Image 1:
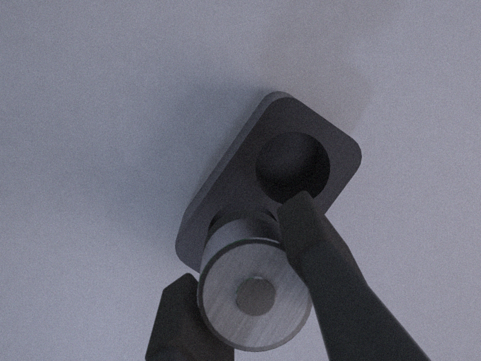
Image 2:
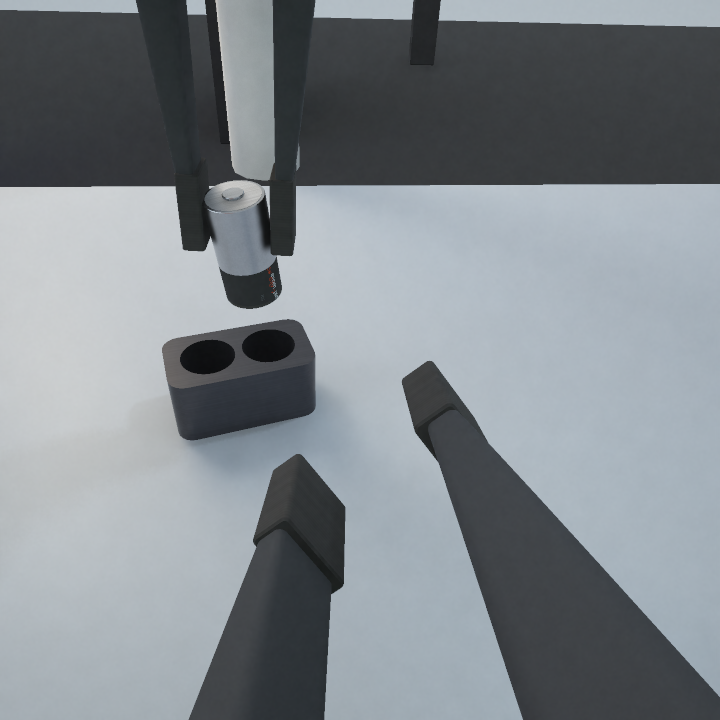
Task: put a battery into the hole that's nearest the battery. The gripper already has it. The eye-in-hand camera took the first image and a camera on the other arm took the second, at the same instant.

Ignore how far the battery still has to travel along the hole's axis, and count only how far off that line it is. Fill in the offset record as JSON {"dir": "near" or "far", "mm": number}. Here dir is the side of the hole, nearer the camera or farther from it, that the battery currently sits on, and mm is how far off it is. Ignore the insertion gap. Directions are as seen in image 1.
{"dir": "near", "mm": 7}
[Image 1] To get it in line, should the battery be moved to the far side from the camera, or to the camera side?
To the far side from the camera, 7 mm.
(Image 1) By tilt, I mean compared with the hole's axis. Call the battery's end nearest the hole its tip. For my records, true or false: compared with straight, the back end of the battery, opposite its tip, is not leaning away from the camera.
True
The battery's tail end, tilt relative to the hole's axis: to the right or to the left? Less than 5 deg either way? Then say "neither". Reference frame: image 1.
neither
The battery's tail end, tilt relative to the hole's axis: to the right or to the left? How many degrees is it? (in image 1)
right, 1 deg
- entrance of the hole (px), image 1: (243, 236)
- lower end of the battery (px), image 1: (246, 251)
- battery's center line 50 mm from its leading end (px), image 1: (255, 295)
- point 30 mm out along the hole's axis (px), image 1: (245, 264)
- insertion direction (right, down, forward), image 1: [-0.02, -0.21, 0.98]
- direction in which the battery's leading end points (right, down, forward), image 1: [-0.04, -0.09, 1.00]
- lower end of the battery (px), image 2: (254, 291)
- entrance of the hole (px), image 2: (268, 345)
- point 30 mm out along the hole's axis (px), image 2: (264, 296)
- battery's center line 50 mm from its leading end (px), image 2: (233, 195)
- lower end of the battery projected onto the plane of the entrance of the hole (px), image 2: (259, 351)
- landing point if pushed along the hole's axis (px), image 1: (243, 219)
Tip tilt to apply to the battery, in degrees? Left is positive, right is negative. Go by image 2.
+6°
